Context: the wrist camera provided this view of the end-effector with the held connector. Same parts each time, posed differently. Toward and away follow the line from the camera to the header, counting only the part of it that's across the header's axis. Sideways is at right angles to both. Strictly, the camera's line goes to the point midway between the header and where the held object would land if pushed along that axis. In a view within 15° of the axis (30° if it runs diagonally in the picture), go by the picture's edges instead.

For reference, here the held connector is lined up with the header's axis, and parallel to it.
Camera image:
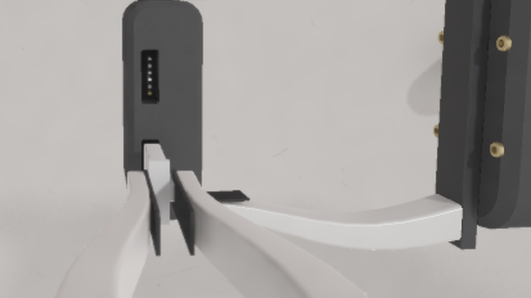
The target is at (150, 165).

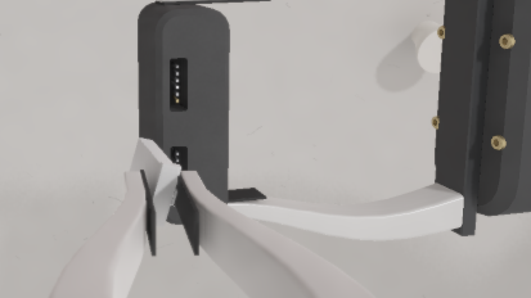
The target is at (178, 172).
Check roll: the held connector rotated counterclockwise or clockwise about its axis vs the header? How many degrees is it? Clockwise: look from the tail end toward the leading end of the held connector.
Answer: Clockwise, 15 deg
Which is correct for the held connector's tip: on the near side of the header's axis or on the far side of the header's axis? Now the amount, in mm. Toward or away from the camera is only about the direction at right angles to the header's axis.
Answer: Near side, 10 mm
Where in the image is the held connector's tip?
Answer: (138, 163)
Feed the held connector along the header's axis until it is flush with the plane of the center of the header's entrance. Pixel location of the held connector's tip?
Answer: (136, 157)
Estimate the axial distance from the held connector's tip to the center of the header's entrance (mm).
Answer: 6 mm

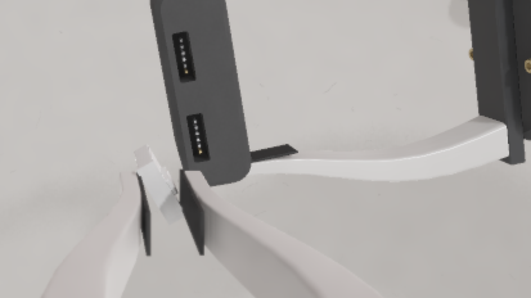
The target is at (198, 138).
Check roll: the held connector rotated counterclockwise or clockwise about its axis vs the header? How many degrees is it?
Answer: Counterclockwise, 20 deg
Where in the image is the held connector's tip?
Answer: (153, 169)
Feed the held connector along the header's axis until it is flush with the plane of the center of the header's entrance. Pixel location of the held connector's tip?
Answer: (150, 148)
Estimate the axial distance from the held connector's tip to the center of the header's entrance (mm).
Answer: 21 mm

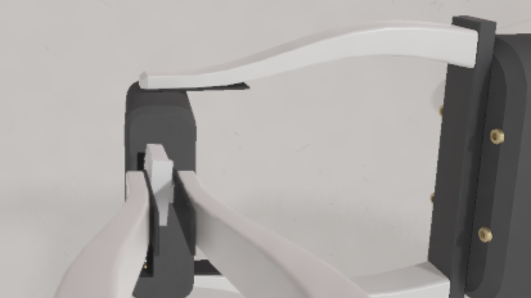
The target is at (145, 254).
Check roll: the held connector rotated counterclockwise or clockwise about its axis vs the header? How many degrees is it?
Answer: Clockwise, 6 deg
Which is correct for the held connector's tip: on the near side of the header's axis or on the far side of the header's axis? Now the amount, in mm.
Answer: Near side, 32 mm
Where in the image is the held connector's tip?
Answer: (152, 169)
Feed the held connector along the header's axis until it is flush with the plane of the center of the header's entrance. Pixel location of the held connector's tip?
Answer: (151, 155)
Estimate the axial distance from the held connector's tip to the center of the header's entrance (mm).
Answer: 12 mm
